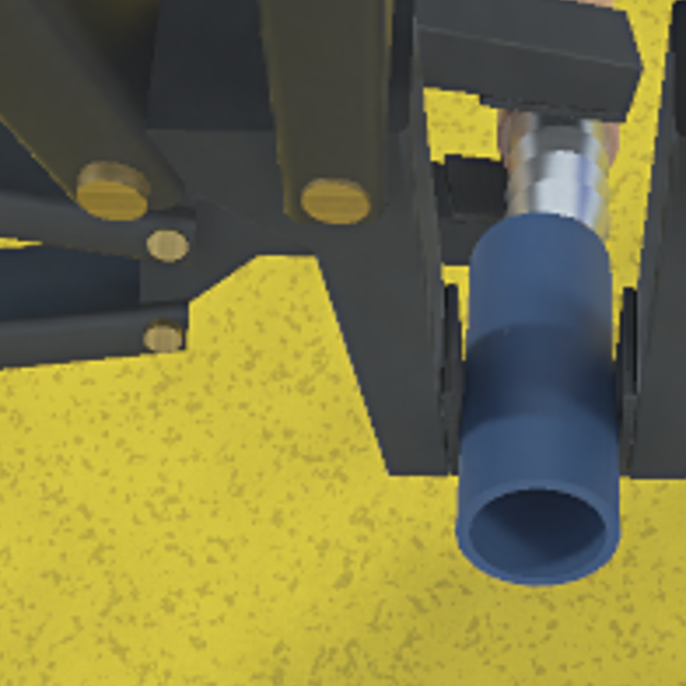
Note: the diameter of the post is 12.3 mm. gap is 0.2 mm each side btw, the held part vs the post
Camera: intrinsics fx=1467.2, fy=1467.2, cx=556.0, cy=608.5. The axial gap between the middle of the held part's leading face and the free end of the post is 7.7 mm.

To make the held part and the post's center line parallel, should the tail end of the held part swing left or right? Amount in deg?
0°
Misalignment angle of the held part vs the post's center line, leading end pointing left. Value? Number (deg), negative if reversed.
0
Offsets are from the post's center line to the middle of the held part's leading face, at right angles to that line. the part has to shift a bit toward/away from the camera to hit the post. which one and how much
away, 3.7 mm
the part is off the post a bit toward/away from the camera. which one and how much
toward, 3.7 mm
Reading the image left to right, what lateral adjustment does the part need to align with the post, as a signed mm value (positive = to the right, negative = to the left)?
+2.0 mm
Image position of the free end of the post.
[558, 250]
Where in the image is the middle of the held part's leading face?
[540, 268]
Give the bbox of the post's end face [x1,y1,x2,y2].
[516, 215, 600, 283]
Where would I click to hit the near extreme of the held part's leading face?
[540, 210]
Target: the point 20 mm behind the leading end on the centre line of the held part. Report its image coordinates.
[539, 398]
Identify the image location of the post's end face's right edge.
[600, 250]
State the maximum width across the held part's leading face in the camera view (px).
141
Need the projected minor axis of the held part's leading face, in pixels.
111
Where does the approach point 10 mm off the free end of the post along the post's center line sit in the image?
[558, 309]
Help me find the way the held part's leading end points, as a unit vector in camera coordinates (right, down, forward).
[0.00, -0.79, 0.61]
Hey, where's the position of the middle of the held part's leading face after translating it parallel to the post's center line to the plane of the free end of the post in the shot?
[541, 223]
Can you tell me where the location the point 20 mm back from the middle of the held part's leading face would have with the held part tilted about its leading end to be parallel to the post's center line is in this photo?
[539, 398]
